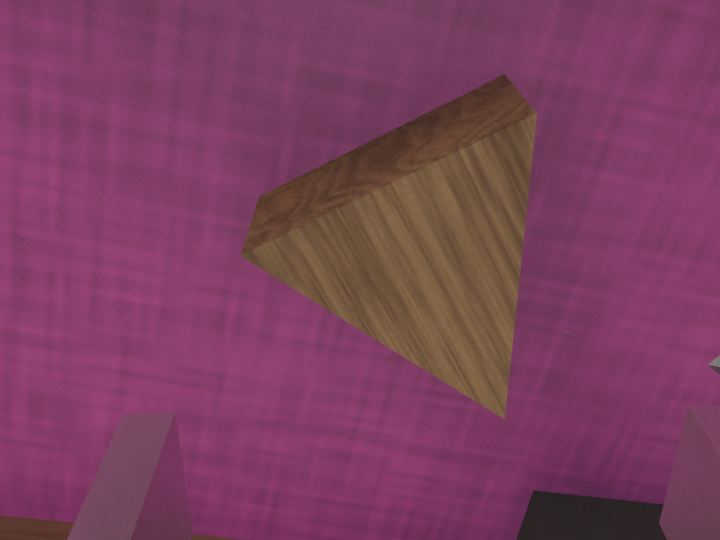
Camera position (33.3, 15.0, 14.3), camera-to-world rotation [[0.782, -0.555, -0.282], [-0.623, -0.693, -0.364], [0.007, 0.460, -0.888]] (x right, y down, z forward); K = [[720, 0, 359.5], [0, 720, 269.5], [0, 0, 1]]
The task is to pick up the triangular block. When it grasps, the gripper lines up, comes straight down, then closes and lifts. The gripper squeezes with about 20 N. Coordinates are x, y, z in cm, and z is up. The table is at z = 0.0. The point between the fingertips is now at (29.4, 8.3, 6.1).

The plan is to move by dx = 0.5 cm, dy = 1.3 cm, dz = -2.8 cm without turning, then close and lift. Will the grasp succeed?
No.

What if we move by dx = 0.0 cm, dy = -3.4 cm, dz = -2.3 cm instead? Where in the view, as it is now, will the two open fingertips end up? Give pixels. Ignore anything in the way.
(333, 490) and (706, 485)

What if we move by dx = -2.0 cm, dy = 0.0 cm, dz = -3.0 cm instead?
(145, 408) and (518, 403)

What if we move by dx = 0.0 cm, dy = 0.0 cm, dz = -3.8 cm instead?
(225, 333) and (595, 328)

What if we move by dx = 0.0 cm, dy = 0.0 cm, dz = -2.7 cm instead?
(216, 366) and (613, 361)
